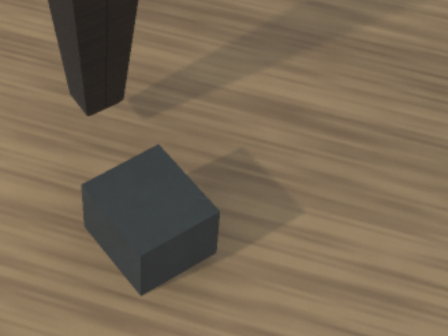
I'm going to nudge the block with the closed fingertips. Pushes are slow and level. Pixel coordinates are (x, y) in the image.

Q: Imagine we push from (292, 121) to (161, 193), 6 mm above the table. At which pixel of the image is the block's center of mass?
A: (149, 219)

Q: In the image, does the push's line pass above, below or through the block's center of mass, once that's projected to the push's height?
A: Above it

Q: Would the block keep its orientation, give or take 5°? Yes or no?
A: No
